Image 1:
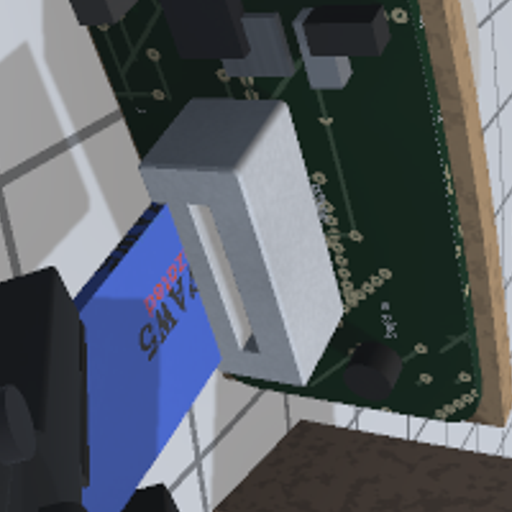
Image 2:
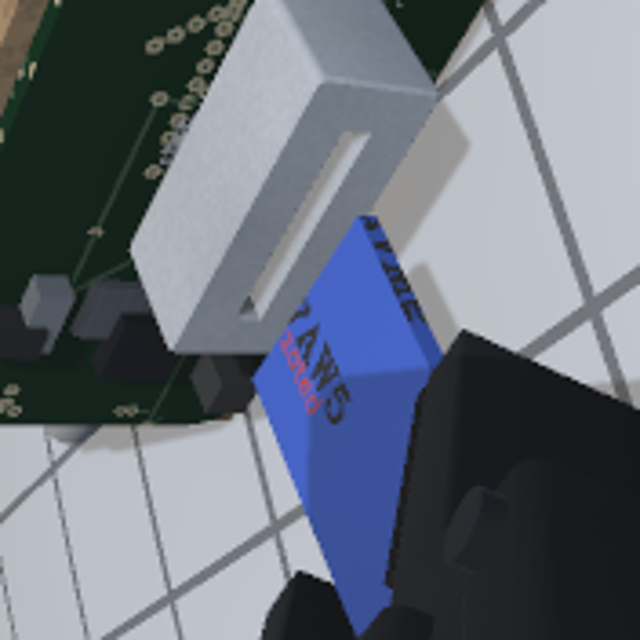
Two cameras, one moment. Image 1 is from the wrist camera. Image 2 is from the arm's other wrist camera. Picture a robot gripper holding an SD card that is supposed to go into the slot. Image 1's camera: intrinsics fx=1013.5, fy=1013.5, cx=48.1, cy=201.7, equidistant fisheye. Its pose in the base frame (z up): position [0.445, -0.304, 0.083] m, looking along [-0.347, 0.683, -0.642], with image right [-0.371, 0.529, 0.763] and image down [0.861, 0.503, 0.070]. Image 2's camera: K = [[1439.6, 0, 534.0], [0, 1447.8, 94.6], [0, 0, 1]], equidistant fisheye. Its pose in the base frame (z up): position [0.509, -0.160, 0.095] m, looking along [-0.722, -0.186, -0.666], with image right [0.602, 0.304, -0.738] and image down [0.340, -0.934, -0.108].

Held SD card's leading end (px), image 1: [189, 283]
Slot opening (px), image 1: [226, 283]
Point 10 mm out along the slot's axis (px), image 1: [189, 340]
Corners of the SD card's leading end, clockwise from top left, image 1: [152, 201], [167, 202], [222, 357], [208, 355]
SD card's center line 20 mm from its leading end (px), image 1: [104, 401]
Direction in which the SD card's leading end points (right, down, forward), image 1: [0.54, -0.59, 0.60]
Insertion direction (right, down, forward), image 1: [0.54, -0.63, 0.57]
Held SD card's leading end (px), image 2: [310, 300]
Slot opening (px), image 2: [299, 230]
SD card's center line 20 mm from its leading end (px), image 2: [387, 476]
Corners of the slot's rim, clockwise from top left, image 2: [344, 132], [367, 135], [259, 318], [237, 317]
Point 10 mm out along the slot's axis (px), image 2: [339, 309]
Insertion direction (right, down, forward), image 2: [-0.45, -0.65, 0.61]
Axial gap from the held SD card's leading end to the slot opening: 4.9 mm
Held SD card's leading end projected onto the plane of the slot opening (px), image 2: [292, 262]
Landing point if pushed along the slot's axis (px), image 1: [208, 256]
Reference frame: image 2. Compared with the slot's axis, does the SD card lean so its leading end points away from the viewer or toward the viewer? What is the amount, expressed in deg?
Toward, 1.4°
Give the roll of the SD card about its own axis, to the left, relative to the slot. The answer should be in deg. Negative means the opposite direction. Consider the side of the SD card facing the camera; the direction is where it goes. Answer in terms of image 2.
1.1
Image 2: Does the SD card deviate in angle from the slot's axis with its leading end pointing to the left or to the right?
Right
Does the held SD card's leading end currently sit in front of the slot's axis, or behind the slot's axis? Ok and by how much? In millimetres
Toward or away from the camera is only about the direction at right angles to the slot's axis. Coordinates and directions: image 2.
Behind, 4.0 mm
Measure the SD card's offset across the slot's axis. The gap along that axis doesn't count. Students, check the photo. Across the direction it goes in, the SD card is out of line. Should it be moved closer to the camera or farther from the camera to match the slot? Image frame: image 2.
Closer
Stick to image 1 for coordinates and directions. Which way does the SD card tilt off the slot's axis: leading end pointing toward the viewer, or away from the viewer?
Away
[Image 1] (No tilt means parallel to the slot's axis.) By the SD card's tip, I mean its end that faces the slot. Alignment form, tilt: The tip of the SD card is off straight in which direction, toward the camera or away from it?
The tip is off straight by 2.9° away from the camera.
